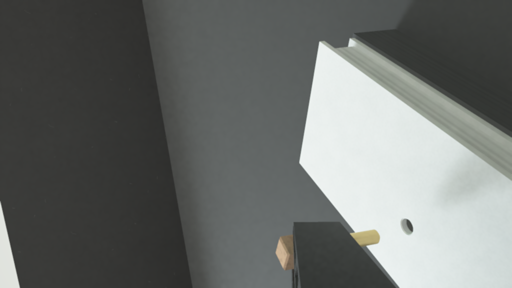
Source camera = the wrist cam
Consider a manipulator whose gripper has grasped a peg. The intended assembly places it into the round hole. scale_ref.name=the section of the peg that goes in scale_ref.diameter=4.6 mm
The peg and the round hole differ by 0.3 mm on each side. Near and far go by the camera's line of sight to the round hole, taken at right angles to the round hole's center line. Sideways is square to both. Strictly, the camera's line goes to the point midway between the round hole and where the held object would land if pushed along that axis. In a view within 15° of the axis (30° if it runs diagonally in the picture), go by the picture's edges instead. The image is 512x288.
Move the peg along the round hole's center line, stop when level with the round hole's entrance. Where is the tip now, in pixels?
(407, 226)
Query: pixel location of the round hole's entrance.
(406, 226)
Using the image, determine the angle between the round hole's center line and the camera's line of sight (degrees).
52°
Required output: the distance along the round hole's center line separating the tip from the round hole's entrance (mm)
12.1 mm
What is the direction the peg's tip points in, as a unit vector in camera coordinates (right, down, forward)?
[0.93, -0.07, 0.36]
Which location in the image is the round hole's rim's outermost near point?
(411, 224)
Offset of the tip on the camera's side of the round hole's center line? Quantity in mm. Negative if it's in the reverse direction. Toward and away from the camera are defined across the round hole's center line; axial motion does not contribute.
0.1
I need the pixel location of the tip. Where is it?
(376, 236)
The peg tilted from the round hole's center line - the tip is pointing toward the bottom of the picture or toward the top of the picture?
down
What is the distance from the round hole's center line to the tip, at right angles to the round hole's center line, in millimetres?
0.1 mm
